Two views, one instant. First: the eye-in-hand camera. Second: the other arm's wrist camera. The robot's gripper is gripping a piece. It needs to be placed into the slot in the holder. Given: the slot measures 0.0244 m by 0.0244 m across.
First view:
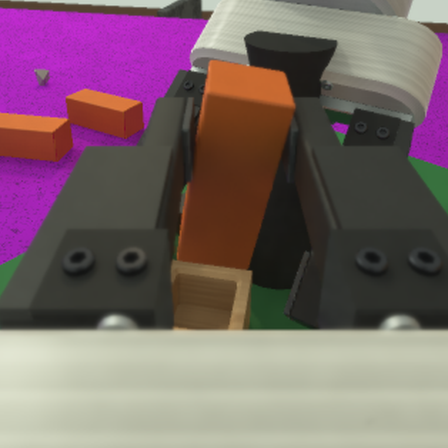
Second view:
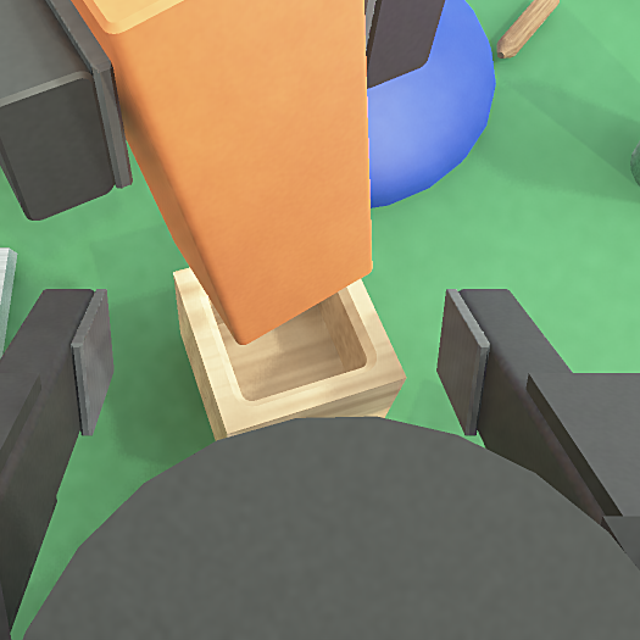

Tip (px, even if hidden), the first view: (213,240)
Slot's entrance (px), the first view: (200,298)
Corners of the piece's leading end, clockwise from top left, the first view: (183,213), (243,222), (246,270), (177,260)
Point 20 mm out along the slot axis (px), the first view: (199,255)
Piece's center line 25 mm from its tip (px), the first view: (226,181)
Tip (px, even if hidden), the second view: (270,254)
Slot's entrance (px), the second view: (286,323)
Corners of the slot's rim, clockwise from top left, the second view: (204,286), (323,253), (371,361), (245,400)
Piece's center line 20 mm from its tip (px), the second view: (249,176)
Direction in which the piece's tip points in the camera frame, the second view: [0.16, 0.44, 0.88]
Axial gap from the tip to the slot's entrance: 27 mm
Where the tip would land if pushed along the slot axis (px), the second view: (262,331)
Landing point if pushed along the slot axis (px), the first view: (213,299)
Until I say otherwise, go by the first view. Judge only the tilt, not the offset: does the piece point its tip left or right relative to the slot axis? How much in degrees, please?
10° left
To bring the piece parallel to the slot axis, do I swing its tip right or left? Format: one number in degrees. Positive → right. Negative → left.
10
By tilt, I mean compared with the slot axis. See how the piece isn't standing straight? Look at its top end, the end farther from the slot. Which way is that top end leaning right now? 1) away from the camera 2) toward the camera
2
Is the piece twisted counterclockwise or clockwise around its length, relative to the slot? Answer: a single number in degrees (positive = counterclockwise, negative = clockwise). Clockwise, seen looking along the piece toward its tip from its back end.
10
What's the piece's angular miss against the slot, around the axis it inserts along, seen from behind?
10 degrees counterclockwise
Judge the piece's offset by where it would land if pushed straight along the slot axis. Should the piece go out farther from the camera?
Yes
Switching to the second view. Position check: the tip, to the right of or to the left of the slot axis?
Left
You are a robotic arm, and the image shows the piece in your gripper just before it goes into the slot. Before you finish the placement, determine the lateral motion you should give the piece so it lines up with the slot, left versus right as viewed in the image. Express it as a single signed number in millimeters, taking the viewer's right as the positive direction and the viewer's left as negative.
+4 mm
